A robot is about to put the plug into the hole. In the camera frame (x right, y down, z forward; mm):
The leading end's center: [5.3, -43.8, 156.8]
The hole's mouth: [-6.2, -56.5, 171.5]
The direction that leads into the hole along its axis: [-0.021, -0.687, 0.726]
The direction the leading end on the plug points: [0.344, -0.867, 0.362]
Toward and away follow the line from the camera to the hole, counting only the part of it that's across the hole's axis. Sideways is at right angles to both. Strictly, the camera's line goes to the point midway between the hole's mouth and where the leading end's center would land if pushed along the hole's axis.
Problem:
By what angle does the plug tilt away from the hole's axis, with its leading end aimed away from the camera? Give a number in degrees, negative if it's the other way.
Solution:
-23
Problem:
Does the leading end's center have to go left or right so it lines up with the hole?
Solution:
Left
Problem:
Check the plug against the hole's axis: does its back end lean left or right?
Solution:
Left
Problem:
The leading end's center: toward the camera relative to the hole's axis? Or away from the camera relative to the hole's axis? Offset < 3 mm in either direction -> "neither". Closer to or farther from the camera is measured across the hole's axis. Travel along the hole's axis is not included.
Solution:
neither
